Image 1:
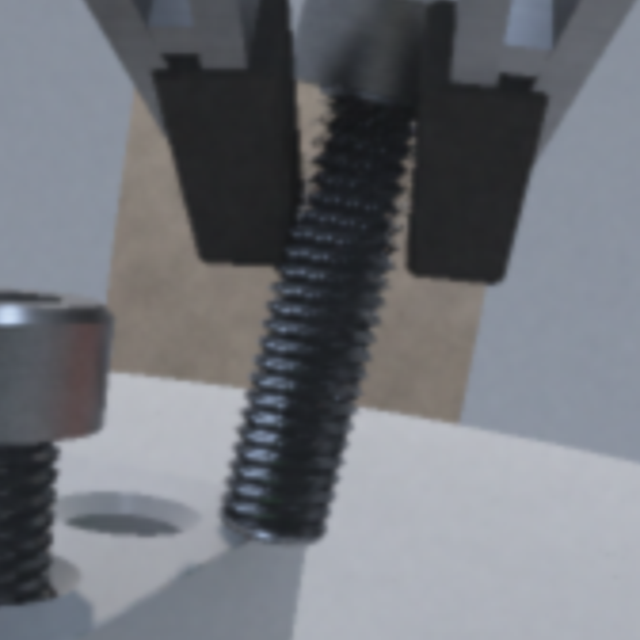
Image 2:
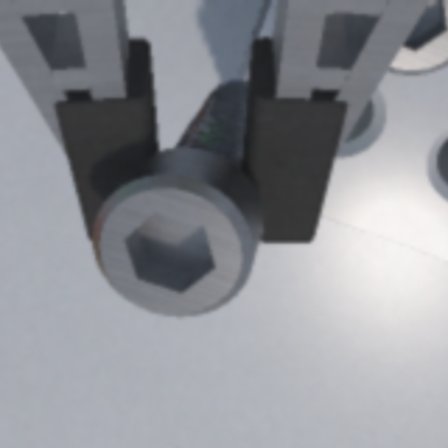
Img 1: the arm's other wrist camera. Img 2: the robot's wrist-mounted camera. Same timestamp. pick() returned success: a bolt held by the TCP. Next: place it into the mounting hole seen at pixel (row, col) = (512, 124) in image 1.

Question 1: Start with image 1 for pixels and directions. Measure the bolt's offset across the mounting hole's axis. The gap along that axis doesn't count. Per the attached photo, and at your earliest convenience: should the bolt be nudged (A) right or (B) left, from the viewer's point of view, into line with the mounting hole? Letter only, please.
B
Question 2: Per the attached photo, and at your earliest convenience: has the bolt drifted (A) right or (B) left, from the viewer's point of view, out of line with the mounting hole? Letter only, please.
A
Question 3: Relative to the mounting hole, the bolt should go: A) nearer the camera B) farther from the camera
B
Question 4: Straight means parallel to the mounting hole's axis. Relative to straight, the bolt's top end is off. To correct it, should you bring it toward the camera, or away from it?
away
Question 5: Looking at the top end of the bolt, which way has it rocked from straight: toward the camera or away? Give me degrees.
Toward the camera, 4°
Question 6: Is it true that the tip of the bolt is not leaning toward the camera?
Yes
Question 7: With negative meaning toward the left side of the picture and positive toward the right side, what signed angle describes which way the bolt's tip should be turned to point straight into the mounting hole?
+4°
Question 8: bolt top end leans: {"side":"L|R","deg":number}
{"side":"R","deg":4}
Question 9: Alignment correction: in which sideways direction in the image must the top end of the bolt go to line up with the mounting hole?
Left
